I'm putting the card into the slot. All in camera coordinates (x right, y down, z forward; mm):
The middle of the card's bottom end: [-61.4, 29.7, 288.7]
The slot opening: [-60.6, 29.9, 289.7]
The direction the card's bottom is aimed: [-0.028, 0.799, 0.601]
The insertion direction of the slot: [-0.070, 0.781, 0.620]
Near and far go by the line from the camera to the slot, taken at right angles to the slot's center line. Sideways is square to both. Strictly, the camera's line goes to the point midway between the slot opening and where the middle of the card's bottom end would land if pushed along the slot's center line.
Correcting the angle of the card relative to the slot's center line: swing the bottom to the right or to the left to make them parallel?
Left
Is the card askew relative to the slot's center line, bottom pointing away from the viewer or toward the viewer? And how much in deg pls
2° toward
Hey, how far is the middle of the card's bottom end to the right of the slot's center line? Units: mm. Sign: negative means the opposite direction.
-0.9
